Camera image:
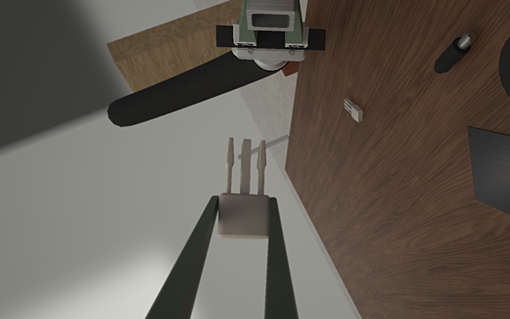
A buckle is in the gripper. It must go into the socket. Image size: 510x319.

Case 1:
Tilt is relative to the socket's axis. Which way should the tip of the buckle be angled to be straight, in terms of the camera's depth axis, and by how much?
Away from the camera, 9°
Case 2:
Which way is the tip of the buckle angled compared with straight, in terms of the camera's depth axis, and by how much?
Toward the camera, 9°
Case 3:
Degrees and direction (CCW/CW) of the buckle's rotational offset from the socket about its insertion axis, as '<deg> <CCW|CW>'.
11 CW
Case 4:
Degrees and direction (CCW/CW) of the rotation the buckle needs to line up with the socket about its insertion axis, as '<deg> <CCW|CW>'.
11 CCW
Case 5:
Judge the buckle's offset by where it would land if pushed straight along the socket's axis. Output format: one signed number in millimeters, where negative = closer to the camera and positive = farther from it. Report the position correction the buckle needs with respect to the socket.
-6.7
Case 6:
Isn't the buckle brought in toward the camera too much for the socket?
No
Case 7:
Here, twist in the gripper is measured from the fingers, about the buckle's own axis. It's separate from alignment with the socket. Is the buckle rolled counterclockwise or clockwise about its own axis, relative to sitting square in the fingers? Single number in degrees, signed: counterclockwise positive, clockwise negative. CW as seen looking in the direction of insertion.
-11
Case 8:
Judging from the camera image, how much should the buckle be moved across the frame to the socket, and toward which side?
8.5 mm toward the right
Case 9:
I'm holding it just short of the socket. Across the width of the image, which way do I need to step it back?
To the right.
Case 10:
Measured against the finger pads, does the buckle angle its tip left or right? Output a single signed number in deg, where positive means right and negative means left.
-1
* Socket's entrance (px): (270, 20)
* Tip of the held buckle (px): (246, 141)
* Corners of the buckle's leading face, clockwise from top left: (229, 137), (265, 140), (262, 145), (228, 142)
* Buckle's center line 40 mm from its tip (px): (243, 234)
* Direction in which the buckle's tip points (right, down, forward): [0.01, -0.98, 0.21]
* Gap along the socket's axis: 61.4 mm
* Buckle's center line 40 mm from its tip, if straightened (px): (241, 232)
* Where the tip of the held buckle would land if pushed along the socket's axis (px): (252, 30)
